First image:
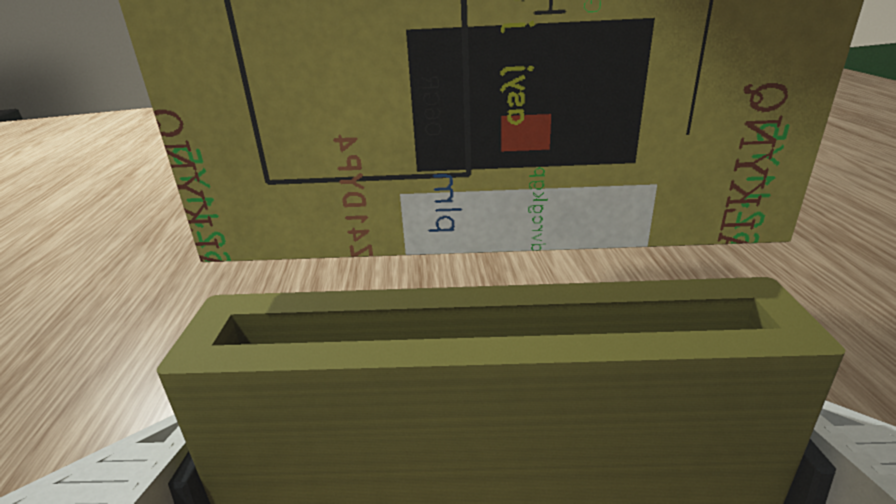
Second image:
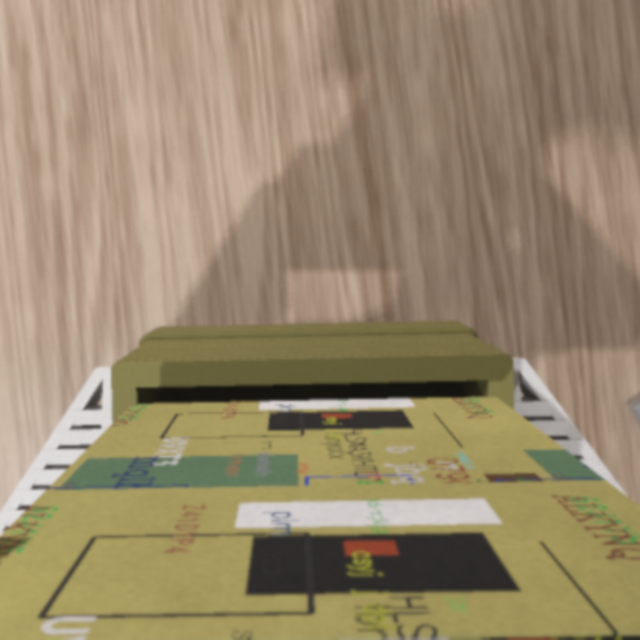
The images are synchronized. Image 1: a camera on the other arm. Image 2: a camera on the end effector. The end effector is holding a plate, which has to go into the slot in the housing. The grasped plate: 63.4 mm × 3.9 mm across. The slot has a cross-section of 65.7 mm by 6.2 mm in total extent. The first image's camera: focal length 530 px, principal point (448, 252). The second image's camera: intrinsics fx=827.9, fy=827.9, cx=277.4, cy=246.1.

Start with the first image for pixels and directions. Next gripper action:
It's lined up and straight, so push it straight in.
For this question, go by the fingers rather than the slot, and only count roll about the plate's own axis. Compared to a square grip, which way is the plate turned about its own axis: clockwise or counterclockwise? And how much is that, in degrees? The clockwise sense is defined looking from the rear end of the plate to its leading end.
0°
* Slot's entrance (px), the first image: (490, 321)
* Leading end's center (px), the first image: (489, 244)
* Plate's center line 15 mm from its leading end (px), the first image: (488, 109)
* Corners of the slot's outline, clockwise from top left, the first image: (230, 314), (754, 297), (781, 328), (211, 345)
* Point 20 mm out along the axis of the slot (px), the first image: (489, 162)
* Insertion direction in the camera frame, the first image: [0.04, 0.87, 0.49]
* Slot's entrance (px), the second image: (312, 400)
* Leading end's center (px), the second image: (313, 411)
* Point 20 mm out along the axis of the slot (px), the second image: (314, 423)
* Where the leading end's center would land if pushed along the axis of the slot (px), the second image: (312, 400)
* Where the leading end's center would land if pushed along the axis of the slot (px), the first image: (490, 321)
